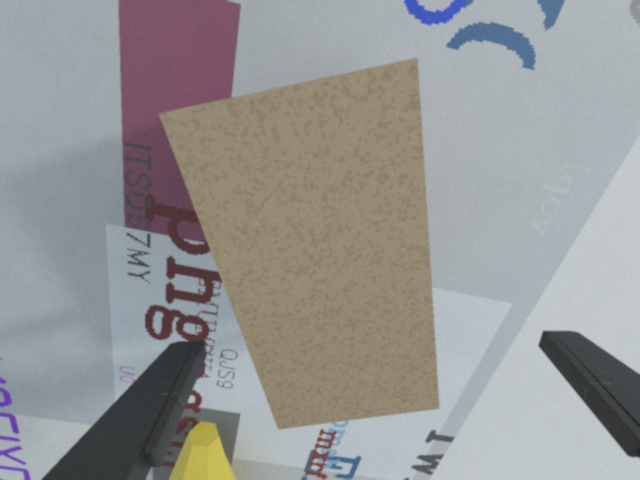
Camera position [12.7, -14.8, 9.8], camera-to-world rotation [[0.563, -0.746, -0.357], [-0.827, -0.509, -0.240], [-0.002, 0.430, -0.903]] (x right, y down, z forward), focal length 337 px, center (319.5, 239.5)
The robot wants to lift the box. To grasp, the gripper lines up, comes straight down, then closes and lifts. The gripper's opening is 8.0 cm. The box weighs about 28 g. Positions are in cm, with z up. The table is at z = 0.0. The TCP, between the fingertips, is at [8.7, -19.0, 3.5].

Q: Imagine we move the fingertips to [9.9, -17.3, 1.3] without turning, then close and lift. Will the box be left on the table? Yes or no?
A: No

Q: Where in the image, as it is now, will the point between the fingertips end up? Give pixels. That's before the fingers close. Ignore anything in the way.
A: [338, 230]

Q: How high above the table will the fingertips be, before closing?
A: 1.3 cm

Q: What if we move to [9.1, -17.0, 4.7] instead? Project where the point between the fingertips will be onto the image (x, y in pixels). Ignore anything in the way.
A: [310, 325]

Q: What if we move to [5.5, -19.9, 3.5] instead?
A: [327, 428]
